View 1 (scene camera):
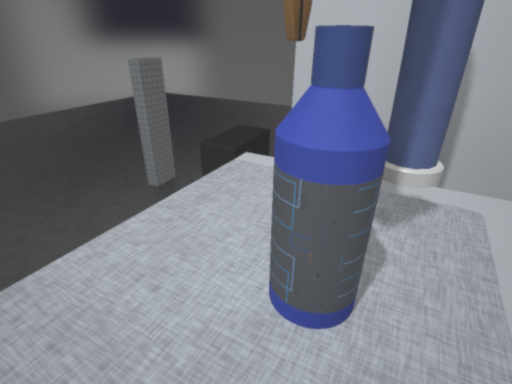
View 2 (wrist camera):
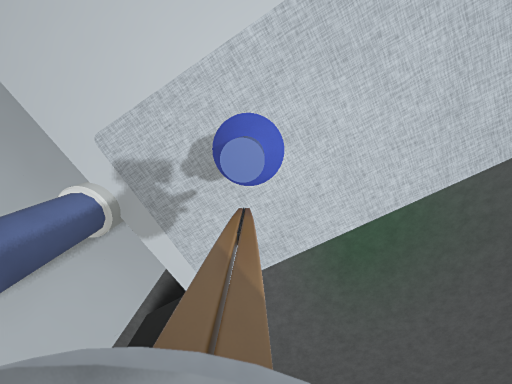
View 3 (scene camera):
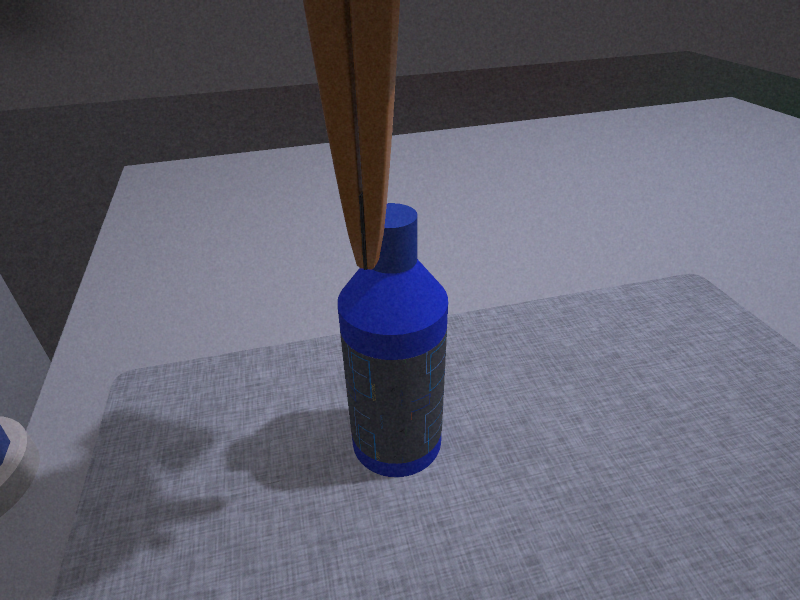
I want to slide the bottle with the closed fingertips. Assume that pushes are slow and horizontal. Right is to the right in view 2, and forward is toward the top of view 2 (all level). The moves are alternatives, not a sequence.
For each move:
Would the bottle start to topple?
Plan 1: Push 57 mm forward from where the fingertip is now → Yes.
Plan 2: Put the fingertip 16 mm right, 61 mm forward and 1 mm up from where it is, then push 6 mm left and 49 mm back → Yes.
